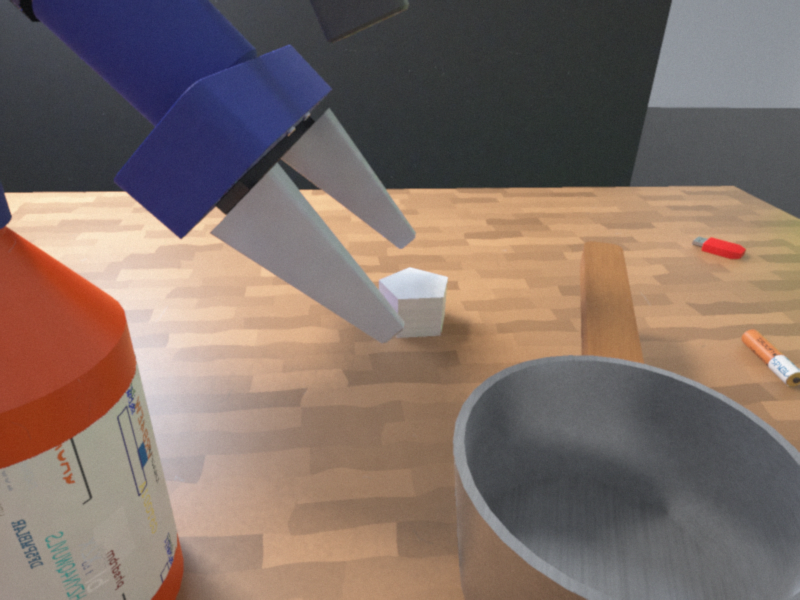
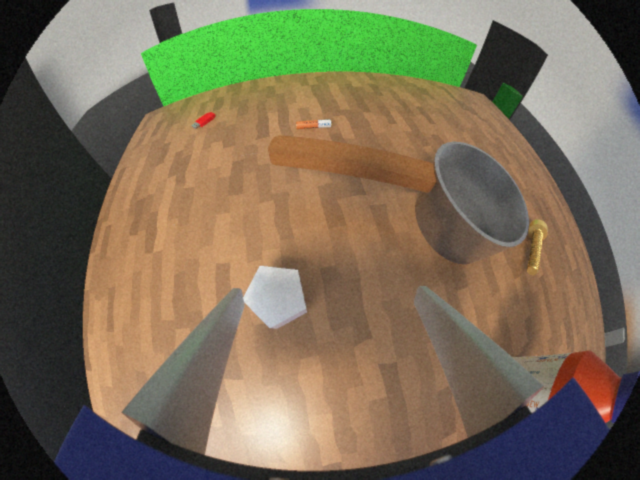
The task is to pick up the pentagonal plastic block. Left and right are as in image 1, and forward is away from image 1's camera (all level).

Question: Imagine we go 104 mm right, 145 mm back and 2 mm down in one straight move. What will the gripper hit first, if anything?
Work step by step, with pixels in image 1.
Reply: Path of the gripper's tip: [403, 281] to [720, 493]
Height above the table: 47 mm to 46 mm
After 60 mm, a finger hits the pan at [493, 396].
Answer: The pan
